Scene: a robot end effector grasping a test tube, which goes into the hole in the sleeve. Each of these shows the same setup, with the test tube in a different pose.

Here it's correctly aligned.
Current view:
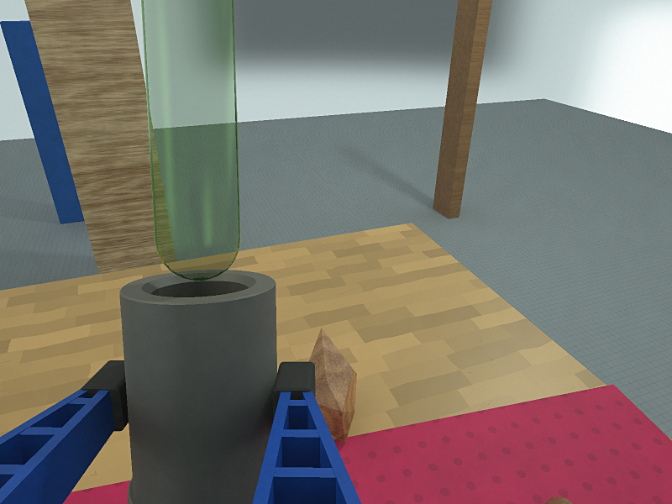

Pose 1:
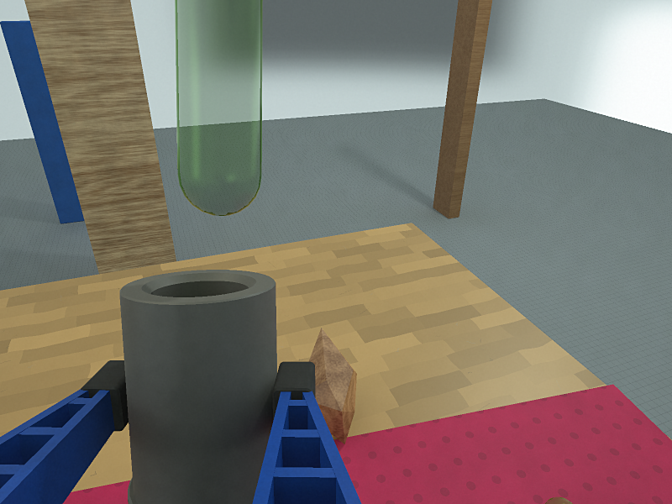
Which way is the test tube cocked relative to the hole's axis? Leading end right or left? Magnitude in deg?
left, 2°
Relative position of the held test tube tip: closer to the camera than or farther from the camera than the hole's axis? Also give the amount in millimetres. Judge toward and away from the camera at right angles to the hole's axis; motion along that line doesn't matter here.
farther, 1.9 mm
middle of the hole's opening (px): x=200, y=283
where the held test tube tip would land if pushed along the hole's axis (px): x=223, y=280

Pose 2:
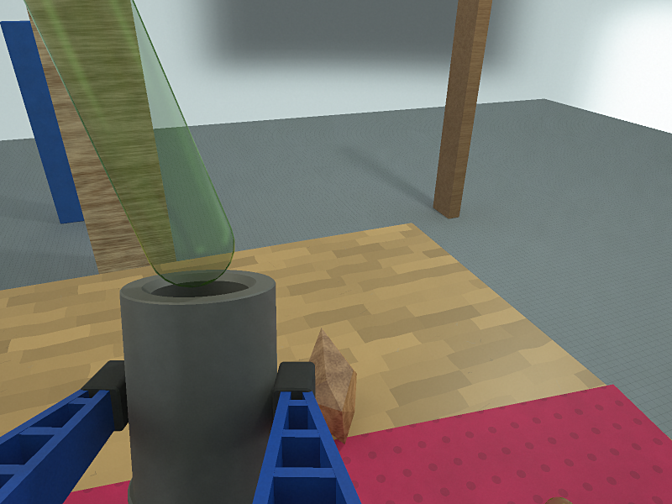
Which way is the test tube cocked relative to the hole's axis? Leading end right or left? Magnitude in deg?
right, 21°
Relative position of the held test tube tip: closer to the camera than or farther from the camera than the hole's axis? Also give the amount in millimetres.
closer, 5.9 mm
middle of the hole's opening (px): x=200, y=283
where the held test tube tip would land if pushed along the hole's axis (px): x=208, y=288

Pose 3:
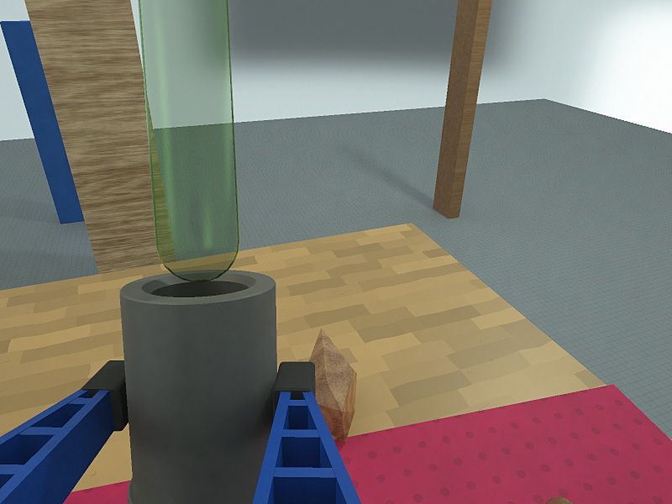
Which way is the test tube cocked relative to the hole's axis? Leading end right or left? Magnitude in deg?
right, 1°
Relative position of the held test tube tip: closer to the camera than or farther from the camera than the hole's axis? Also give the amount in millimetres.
farther, 2.3 mm
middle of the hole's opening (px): x=200, y=283
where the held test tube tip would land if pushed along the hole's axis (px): x=201, y=281

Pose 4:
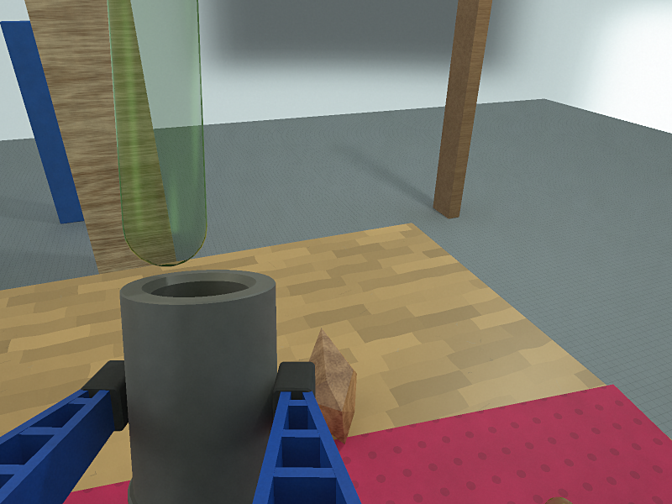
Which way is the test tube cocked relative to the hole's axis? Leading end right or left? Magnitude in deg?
0°
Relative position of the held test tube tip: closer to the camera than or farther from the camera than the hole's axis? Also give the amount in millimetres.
farther, 7.1 mm
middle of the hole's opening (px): x=200, y=283
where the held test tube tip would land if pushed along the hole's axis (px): x=169, y=280

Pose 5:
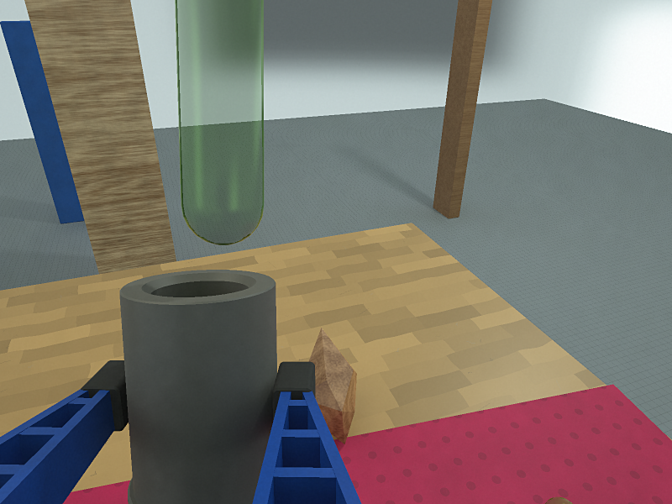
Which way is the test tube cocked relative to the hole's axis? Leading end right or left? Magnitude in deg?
left, 1°
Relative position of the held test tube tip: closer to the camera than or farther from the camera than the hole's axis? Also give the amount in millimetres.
farther, 2.5 mm
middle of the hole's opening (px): x=200, y=283
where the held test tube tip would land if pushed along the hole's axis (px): x=225, y=280

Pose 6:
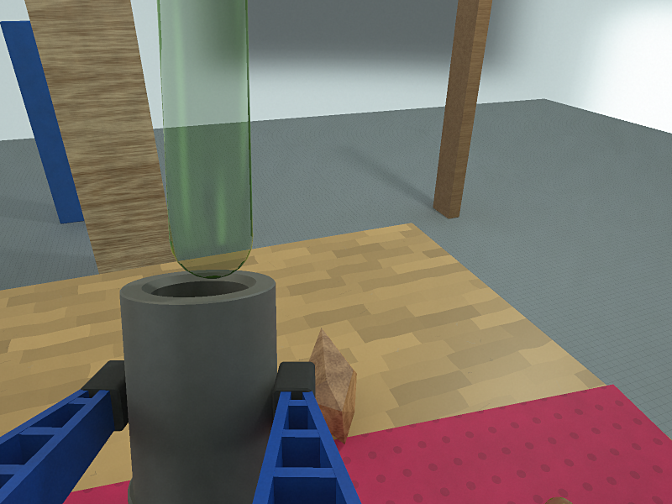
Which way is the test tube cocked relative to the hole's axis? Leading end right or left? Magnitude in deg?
0°
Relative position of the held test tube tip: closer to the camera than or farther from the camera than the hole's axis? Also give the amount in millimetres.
farther, 1.1 mm
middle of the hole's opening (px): x=200, y=283
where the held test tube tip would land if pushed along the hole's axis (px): x=213, y=282

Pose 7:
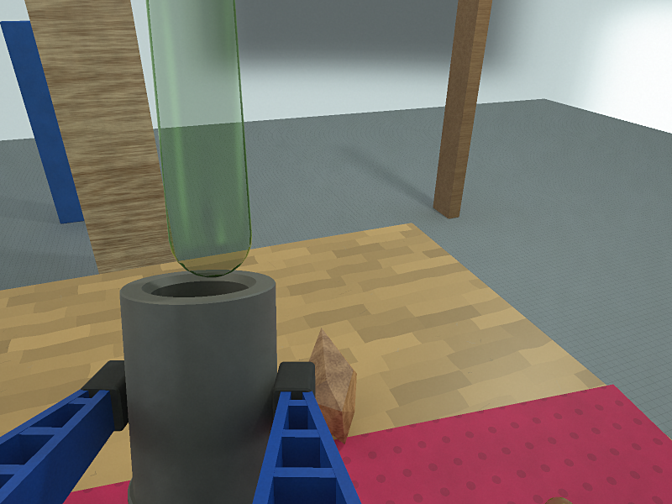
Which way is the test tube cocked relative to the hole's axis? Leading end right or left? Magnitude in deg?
right, 2°
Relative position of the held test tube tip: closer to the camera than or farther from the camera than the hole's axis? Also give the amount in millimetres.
farther, 1.4 mm
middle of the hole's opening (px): x=200, y=283
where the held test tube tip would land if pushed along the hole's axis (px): x=214, y=281
